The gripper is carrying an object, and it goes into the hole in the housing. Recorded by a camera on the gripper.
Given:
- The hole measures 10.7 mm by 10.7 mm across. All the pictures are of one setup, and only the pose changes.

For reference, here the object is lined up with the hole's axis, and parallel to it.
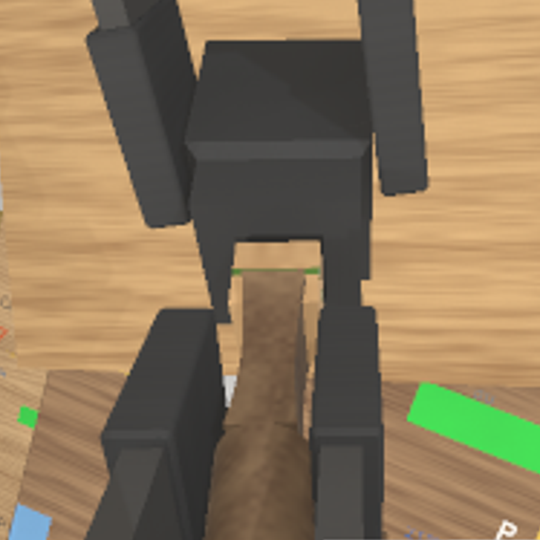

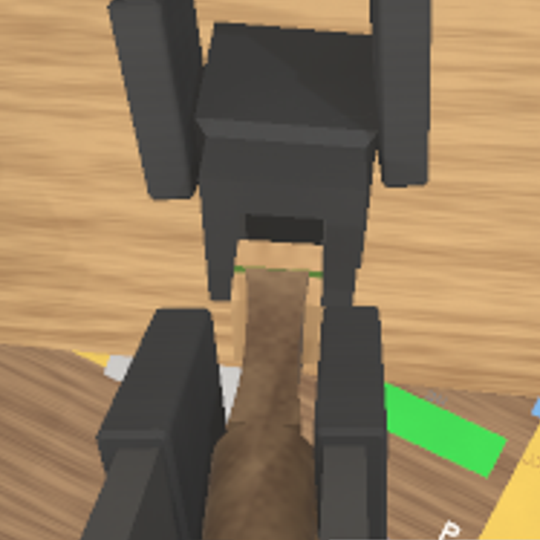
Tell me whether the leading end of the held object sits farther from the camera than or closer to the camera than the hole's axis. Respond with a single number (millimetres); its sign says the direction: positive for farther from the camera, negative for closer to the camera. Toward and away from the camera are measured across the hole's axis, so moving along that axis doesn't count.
0
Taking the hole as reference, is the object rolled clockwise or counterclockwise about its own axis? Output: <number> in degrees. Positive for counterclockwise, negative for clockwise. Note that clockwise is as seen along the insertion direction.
0
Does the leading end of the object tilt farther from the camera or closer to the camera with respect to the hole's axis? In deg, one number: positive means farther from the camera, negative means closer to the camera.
0

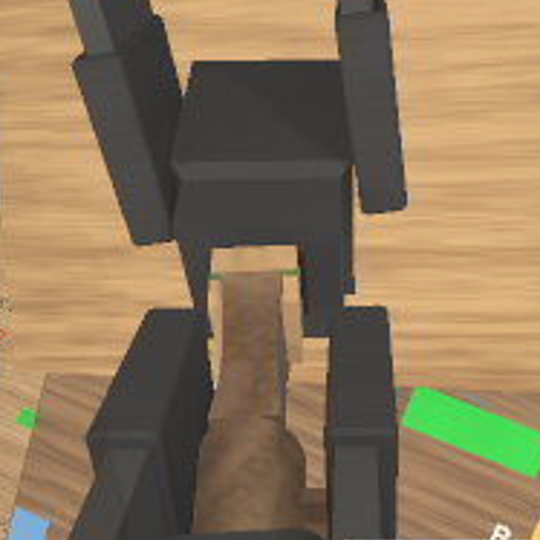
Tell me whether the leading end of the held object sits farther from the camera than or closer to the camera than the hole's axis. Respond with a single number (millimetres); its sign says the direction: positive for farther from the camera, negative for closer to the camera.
-2
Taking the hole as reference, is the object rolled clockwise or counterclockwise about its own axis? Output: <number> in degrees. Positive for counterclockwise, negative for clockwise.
0
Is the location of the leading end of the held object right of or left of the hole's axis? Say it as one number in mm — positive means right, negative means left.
-1
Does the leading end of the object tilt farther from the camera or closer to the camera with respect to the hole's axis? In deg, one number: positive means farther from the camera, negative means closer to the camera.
3

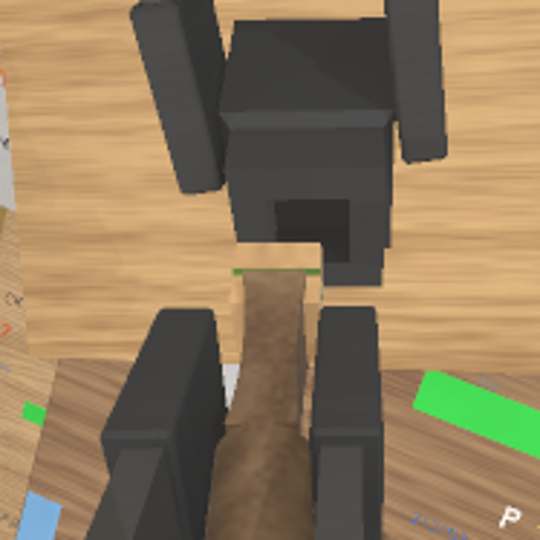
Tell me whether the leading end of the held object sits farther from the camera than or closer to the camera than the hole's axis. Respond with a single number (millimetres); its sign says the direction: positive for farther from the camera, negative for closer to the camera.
-1
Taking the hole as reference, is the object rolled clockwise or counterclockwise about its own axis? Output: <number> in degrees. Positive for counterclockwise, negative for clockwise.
-1
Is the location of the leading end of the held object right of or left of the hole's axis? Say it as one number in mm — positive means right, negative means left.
-3
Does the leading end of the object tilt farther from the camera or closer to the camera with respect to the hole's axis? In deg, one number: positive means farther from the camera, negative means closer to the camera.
0

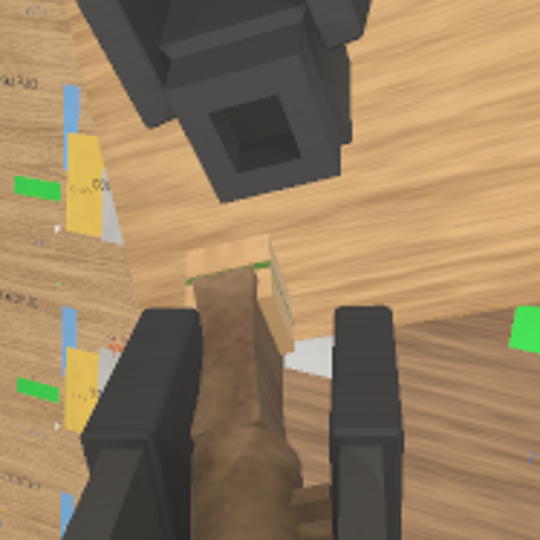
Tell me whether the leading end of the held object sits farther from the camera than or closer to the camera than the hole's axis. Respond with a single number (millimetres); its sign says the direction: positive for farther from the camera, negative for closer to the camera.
0
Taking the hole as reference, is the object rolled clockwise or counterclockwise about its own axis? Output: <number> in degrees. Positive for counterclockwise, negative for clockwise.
-5
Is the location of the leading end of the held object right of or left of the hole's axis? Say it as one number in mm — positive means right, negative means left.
0

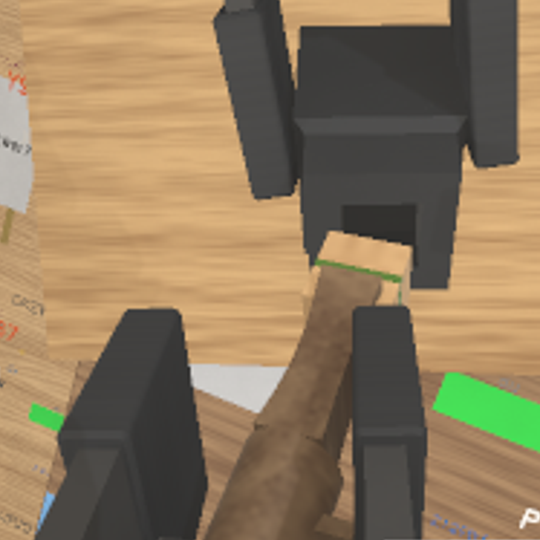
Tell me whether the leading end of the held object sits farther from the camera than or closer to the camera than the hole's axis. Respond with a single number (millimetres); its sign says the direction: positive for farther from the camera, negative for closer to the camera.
-4
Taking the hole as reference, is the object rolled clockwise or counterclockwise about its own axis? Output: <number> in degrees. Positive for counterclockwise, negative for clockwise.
0
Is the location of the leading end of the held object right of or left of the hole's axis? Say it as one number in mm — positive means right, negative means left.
-1
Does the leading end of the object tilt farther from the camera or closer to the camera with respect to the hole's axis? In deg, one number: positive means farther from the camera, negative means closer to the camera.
-4

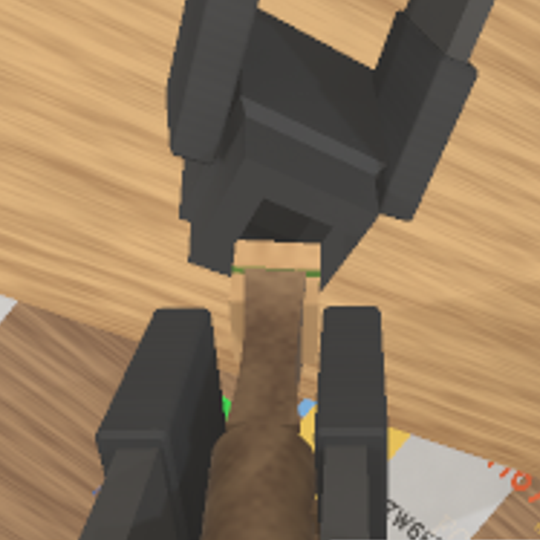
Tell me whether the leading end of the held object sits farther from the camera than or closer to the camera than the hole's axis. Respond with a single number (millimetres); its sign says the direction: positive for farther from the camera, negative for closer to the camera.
-5
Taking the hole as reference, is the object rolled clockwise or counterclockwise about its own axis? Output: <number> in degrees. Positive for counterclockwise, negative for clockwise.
27
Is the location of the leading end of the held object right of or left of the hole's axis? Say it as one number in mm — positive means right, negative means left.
0
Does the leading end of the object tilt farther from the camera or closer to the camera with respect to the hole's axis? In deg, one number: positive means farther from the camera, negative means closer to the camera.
2

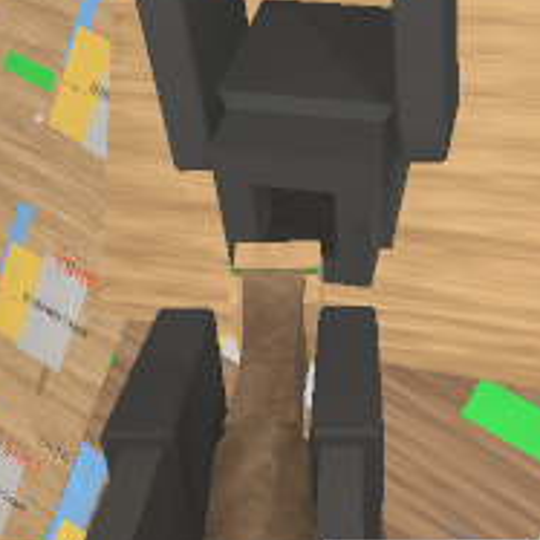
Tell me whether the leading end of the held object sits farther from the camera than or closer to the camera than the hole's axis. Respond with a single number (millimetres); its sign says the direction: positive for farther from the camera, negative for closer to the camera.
2
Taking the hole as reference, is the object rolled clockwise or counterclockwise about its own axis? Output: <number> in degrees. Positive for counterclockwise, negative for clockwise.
0
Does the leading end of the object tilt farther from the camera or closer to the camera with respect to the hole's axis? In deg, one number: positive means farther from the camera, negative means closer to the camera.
4
